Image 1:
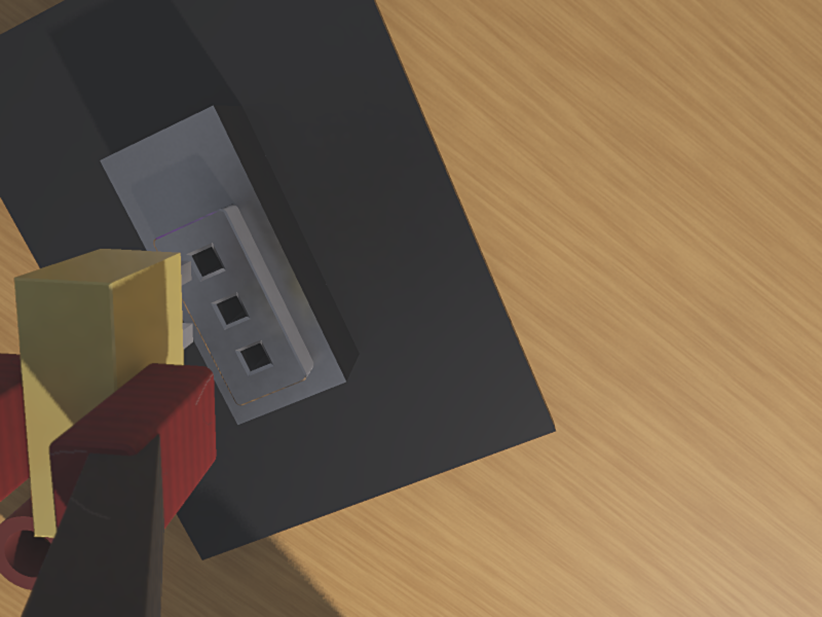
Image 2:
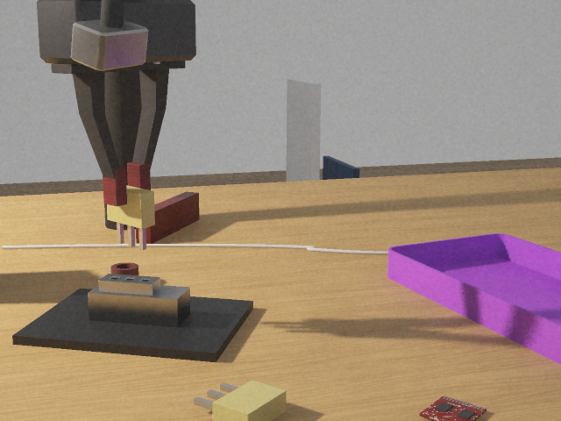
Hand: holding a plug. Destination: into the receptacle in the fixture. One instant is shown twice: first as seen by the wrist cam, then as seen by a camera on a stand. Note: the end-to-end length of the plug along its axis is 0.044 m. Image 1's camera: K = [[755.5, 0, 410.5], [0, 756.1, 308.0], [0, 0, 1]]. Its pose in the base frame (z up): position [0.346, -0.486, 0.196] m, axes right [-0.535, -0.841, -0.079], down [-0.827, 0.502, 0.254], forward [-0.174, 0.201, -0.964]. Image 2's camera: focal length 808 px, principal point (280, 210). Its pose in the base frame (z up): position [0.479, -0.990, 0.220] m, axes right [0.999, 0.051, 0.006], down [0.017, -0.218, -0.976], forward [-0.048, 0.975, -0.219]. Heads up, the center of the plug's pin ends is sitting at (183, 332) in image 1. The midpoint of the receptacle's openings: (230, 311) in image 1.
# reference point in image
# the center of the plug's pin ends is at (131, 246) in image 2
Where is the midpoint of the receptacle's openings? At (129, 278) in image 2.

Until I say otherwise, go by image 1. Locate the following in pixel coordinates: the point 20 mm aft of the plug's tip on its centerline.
(141, 363)
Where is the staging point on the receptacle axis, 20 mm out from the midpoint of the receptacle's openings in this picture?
(199, 337)
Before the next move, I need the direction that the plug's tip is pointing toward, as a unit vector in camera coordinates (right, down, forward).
[0.06, -0.23, 0.97]
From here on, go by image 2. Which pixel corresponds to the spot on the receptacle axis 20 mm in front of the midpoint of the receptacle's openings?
(128, 253)
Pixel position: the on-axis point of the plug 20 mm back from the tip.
(130, 220)
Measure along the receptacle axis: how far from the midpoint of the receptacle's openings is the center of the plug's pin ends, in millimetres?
26 mm
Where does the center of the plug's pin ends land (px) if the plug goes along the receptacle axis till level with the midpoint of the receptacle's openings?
(132, 279)
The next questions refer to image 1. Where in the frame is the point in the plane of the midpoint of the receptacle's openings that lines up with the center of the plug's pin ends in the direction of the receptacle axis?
(225, 299)
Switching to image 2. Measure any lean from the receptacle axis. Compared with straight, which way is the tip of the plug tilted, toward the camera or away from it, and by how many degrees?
Away from the camera, 2°
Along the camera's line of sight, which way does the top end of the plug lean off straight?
Toward the camera
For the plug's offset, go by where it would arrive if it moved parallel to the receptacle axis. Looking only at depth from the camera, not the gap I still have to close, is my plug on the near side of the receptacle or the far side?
It's on the near side.
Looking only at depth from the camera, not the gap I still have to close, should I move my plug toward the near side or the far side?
Toward the far side.
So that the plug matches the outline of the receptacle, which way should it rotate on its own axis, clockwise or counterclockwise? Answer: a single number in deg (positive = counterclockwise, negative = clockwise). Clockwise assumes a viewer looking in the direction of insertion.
26
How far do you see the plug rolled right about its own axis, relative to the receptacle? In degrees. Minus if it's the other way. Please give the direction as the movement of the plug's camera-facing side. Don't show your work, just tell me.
-26
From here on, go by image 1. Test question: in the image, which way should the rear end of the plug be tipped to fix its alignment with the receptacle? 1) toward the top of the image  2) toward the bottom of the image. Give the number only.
2
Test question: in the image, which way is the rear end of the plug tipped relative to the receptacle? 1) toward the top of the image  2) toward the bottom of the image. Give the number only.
1
